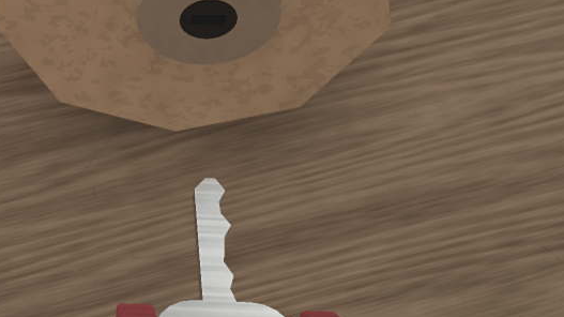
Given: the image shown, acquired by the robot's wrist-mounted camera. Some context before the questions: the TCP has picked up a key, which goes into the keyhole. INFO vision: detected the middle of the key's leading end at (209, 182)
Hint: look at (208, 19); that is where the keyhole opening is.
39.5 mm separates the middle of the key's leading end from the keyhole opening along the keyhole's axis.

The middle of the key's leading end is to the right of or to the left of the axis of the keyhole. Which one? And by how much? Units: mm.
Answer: 0.4 mm left
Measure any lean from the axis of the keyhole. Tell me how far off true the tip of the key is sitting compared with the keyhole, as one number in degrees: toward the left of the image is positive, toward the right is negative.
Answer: 3°
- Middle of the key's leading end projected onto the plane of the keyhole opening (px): (206, 26)
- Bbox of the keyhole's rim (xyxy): [190, 14, 226, 24]
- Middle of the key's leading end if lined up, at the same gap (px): (211, 177)
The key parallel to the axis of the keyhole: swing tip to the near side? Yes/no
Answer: Yes
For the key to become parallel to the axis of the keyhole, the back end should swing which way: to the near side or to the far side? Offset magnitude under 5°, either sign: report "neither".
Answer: Far side
